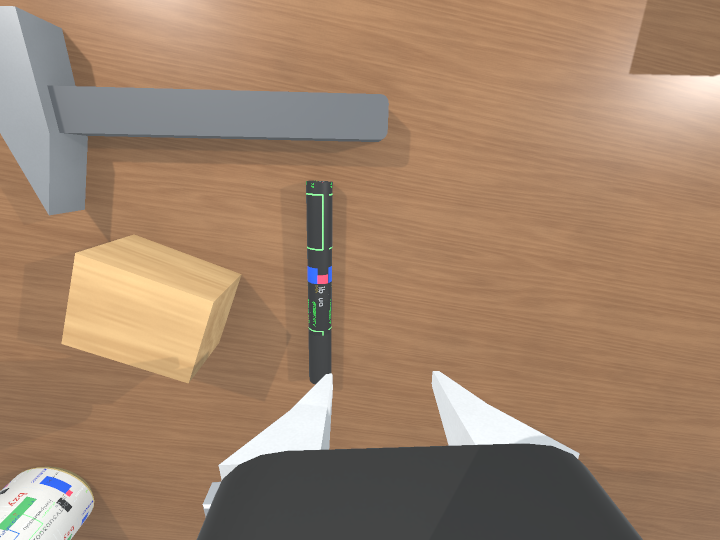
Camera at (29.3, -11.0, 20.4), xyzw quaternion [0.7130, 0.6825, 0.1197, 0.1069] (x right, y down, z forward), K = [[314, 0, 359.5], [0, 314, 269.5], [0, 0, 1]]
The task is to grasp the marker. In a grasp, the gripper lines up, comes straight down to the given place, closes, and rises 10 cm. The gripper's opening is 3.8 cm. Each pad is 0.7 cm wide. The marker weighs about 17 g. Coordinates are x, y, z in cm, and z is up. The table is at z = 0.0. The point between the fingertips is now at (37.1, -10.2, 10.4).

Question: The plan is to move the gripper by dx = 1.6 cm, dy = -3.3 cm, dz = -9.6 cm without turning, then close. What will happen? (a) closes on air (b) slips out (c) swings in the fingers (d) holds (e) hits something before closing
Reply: d
